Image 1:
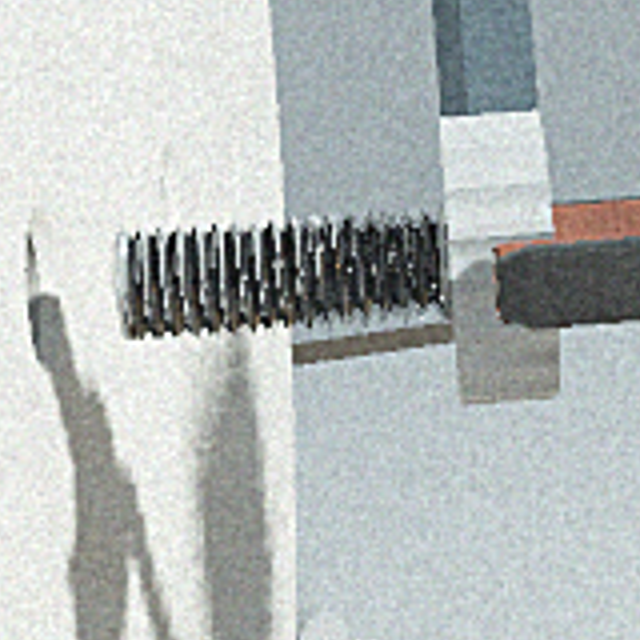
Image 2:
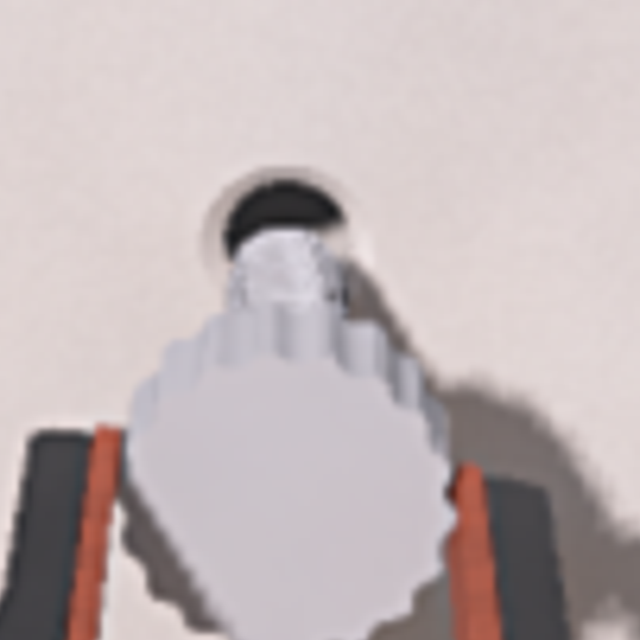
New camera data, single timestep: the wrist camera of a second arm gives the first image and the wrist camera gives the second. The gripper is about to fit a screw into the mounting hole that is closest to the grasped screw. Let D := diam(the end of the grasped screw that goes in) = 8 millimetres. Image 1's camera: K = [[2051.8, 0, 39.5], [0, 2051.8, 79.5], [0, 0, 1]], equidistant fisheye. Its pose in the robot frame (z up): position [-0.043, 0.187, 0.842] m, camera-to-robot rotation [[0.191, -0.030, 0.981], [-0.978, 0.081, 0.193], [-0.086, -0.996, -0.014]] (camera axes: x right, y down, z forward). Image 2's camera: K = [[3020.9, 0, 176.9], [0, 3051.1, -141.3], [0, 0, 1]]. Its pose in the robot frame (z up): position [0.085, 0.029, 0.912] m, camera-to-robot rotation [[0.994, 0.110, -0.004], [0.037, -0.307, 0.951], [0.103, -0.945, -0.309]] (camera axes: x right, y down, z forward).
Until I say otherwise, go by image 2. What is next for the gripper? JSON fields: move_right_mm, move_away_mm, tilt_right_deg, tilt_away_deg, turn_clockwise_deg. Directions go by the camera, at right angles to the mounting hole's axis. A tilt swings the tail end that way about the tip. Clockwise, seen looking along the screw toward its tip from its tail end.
{"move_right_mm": 0.0, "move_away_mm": 0.0, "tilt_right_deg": 0, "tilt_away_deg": 0, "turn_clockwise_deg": 0}

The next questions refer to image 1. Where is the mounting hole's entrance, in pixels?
[43, 290]

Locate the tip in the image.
[122, 285]

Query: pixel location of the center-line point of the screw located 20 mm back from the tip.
[417, 264]

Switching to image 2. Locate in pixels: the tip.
[286, 282]

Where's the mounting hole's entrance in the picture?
[286, 246]

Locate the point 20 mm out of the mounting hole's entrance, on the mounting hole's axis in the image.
[285, 387]

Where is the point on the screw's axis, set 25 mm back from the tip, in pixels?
[285, 474]

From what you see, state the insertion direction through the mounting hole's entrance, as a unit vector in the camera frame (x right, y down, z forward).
[0.04, -0.31, 0.95]

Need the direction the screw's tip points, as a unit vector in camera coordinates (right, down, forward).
[0.04, -0.31, 0.95]

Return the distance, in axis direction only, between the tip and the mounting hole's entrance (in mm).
5.5 mm

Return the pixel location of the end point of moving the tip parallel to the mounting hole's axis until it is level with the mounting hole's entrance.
[286, 246]

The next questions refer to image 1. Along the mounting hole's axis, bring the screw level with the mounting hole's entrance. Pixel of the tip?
[43, 290]
